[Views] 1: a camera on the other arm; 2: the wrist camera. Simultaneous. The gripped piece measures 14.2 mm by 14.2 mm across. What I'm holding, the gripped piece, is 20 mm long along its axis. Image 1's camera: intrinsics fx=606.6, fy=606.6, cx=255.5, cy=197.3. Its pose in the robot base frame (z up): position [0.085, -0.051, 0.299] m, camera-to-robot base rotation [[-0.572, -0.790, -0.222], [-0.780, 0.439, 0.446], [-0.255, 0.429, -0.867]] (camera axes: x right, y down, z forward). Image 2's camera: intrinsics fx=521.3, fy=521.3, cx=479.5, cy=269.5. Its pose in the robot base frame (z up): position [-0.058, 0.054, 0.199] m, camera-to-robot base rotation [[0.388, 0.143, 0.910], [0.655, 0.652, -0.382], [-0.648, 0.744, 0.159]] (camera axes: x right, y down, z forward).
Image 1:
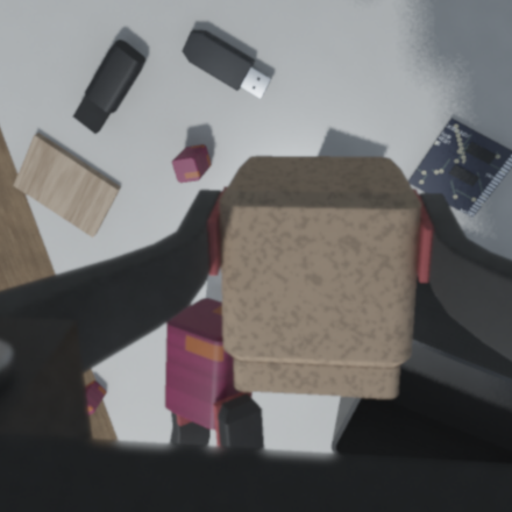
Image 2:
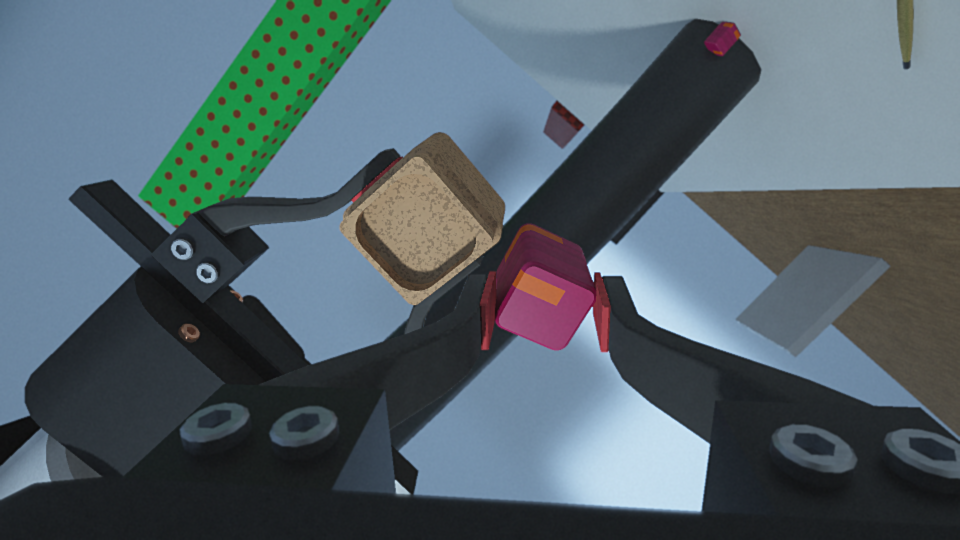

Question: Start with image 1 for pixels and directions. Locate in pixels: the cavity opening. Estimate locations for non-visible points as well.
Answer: [315, 352]
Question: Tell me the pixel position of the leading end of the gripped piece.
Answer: [213, 316]
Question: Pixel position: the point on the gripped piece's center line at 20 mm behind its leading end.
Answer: [208, 404]
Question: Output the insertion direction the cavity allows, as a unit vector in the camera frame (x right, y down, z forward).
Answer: [-0.01, -0.96, -0.27]
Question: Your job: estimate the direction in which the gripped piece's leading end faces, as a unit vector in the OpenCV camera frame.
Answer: [0.06, -0.96, -0.27]
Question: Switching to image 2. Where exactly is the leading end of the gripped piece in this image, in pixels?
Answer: [538, 262]
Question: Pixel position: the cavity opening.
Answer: [415, 234]
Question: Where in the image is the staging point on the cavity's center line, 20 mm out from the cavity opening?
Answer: [392, 269]
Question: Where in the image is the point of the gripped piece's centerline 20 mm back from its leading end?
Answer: [545, 309]
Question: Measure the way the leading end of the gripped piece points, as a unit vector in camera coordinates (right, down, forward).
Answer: [0.04, -0.42, 0.91]
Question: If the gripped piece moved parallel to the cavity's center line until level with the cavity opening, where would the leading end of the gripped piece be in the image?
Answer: [538, 257]
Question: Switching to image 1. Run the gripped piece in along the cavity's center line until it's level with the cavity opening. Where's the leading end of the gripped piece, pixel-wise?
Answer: [212, 303]
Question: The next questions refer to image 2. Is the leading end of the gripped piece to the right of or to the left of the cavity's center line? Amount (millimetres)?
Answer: Right, 26 mm
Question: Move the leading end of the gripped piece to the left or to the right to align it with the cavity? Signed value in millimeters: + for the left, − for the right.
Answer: 26
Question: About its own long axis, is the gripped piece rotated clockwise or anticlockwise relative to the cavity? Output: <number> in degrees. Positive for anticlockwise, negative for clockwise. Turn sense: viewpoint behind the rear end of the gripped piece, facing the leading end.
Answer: 24.1
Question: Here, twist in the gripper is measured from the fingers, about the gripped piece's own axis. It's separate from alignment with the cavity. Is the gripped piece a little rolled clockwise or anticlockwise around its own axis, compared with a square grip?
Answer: Clockwise
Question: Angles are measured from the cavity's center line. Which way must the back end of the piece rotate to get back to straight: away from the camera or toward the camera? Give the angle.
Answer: Toward the camera, 2.5°
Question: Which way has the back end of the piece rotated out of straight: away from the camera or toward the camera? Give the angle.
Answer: Away from the camera, 2.5°
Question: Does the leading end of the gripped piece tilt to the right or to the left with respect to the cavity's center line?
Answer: Left
